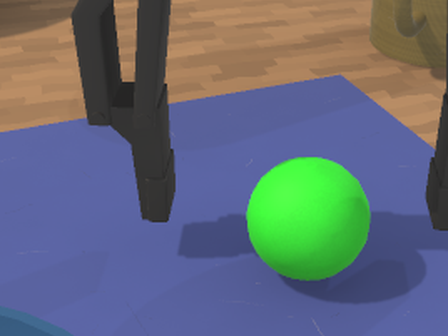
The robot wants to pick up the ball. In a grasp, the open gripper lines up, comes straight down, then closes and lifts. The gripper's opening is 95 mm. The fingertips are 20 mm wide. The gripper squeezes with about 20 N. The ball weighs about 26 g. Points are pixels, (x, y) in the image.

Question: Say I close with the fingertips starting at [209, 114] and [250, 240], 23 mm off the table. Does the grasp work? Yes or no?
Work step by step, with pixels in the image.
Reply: Way in: a finger hits the ball at [283, 207].
Answer: No
